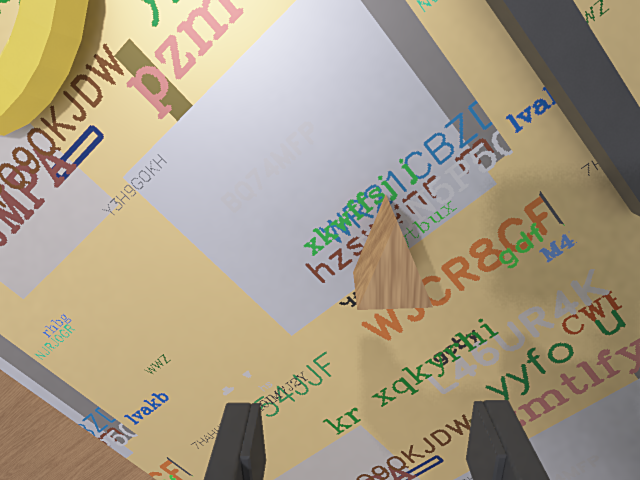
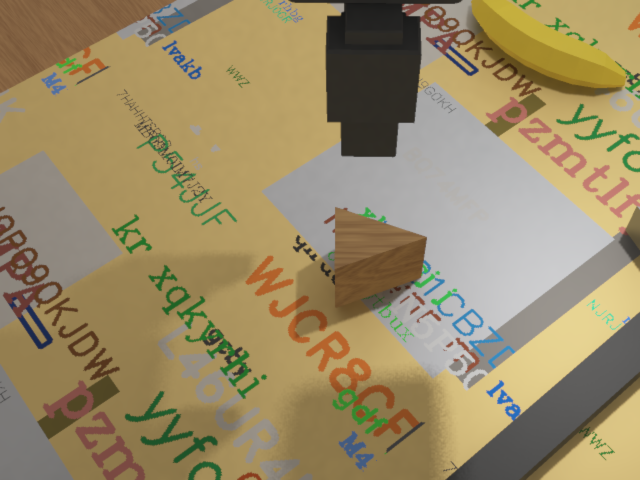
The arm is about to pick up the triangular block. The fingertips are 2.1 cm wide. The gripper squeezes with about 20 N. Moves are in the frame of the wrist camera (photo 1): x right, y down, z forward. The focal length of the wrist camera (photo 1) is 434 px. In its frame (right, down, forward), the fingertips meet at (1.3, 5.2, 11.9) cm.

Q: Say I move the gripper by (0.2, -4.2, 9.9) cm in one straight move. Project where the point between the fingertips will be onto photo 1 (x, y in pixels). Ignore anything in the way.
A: (348, 260)

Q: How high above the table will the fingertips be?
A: 1.5 cm

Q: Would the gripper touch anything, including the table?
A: Yes

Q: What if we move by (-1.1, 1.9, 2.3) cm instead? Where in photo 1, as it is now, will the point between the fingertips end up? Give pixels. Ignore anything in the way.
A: (323, 458)
